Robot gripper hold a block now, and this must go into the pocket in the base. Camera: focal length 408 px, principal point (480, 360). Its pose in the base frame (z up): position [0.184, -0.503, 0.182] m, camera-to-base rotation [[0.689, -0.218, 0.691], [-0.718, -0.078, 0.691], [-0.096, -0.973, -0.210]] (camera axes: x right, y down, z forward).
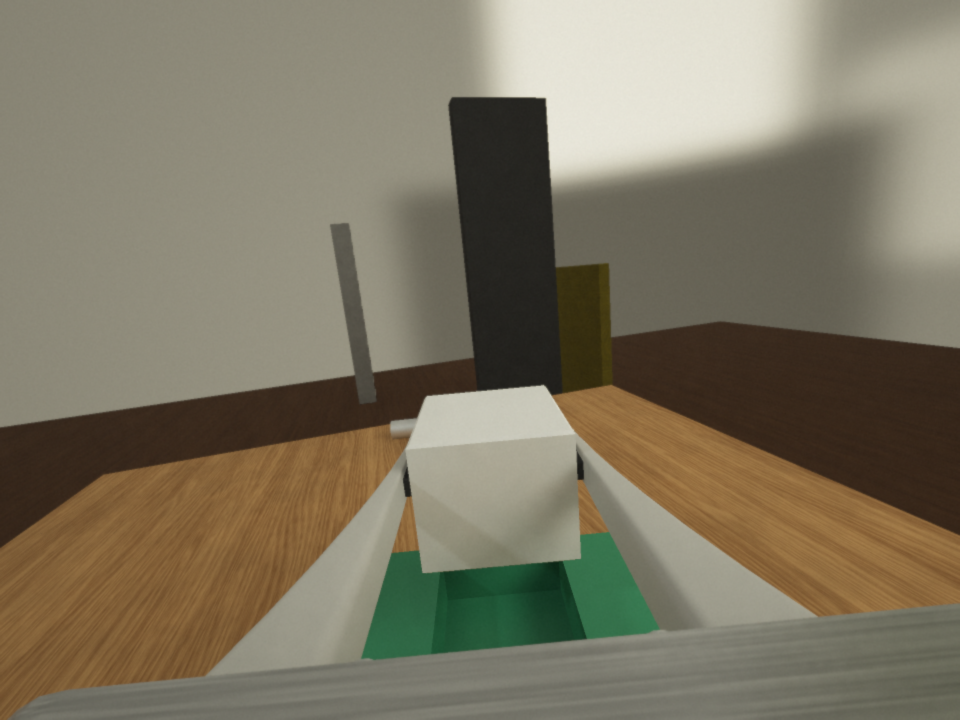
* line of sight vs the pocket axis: 47.7°

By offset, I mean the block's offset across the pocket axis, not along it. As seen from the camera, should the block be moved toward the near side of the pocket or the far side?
far

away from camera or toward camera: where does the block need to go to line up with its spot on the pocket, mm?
away from camera, 1.2 mm

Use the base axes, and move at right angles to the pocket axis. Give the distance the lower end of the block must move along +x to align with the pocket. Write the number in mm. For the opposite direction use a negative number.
0.7
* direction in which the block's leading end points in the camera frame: [0.09, 0.97, 0.21]
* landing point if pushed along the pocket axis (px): (504, 598)

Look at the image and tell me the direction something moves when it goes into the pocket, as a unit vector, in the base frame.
[0.00, 0.00, -1.00]

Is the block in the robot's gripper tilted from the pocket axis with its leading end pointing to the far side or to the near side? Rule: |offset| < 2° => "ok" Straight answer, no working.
ok

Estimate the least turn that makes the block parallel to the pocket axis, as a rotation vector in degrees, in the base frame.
[0, 0, 0]
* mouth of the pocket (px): (504, 595)

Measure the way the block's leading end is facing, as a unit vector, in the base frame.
[0.00, 0.00, -1.00]
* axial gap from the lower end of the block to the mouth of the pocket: 31.2 mm
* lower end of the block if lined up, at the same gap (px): (496, 519)

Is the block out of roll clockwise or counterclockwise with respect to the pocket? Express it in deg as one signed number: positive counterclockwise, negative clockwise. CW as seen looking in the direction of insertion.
0.0
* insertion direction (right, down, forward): [0.10, 0.97, 0.21]
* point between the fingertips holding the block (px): (489, 438)
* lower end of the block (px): (497, 521)
